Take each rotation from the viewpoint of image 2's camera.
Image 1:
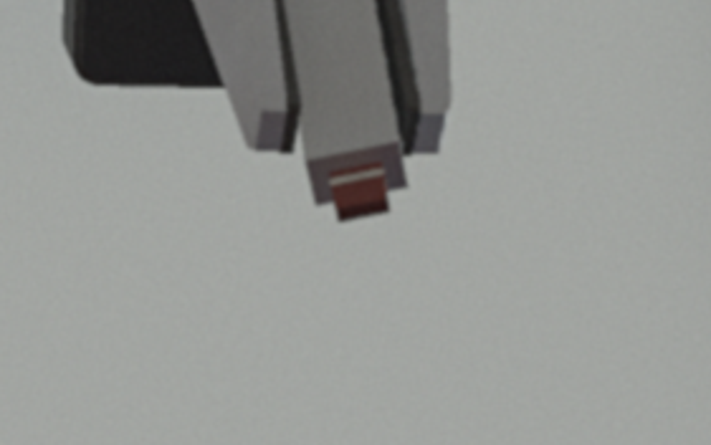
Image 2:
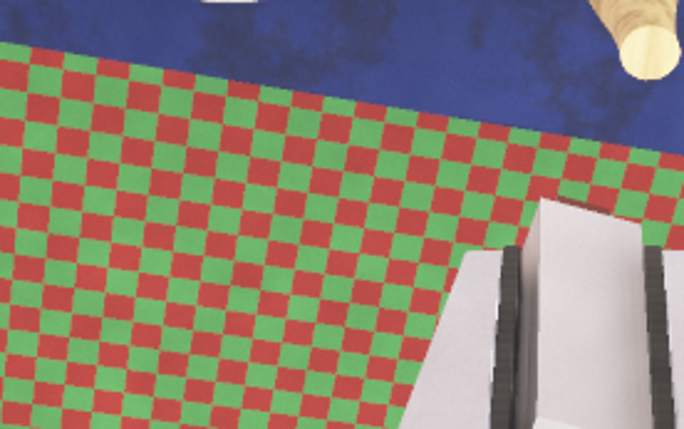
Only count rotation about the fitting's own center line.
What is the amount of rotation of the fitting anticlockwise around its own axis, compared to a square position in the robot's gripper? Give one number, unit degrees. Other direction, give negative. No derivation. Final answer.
-18

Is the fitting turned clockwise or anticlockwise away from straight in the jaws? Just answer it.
clockwise
